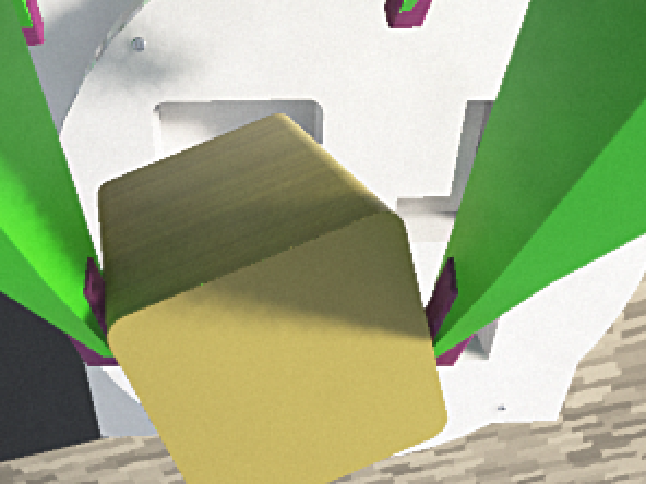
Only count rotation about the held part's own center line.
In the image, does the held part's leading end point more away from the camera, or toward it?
away
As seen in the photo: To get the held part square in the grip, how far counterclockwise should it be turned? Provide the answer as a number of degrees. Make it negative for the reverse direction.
-18
